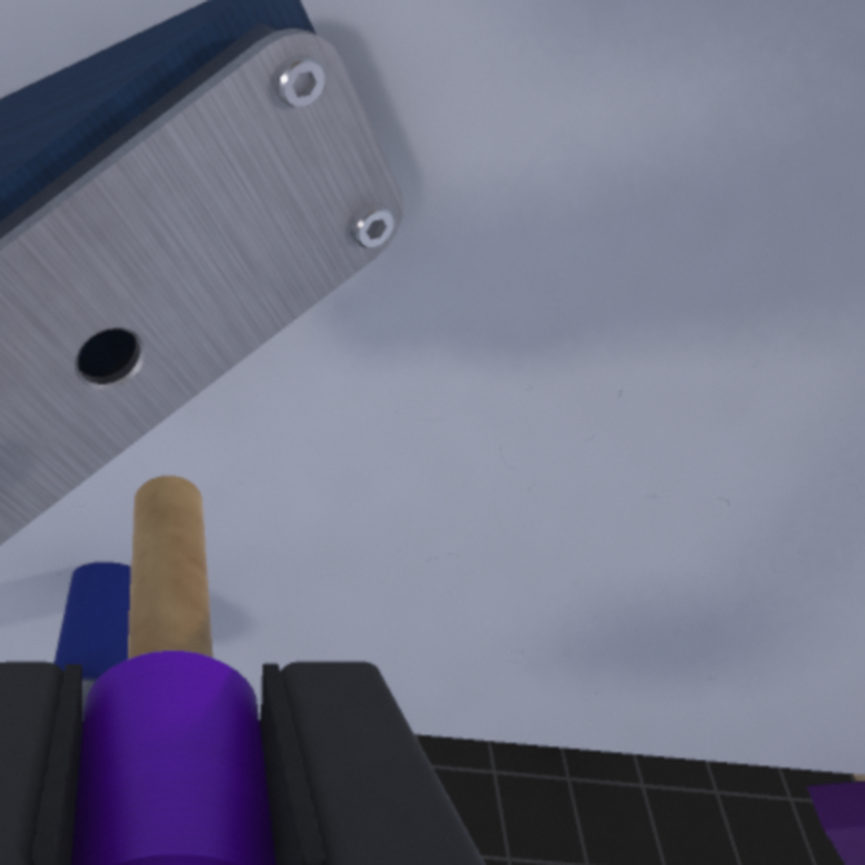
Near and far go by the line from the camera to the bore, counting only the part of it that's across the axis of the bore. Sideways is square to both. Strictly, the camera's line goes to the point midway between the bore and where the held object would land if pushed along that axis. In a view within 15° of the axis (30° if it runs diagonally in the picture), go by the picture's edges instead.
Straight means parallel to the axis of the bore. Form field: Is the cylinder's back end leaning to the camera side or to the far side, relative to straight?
The back end leans 12° to the camera side.
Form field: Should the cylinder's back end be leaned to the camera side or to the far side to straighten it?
The back end should be leaned 12° to the far side.
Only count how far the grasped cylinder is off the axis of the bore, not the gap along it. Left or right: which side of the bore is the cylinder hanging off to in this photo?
left
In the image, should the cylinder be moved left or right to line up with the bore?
Right
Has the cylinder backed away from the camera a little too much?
Yes
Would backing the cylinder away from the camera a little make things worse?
Yes
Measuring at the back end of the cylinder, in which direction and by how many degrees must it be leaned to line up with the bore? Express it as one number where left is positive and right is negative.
-18°
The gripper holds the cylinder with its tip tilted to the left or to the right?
The tip is tilted to the right.
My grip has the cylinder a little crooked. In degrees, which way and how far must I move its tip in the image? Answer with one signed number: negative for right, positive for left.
18°
